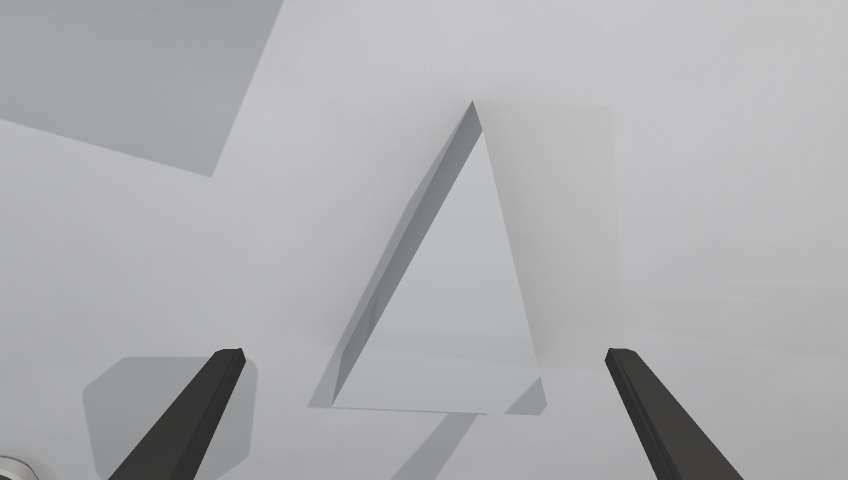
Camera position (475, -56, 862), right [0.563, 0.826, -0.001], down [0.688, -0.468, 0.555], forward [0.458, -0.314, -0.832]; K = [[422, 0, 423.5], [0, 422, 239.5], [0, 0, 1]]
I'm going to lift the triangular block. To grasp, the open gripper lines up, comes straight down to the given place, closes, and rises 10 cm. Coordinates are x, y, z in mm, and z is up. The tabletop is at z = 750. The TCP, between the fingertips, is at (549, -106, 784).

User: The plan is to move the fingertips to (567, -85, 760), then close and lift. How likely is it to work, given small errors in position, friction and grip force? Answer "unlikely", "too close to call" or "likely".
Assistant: likely

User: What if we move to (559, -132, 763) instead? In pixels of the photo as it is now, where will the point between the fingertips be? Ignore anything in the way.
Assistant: (379, 352)
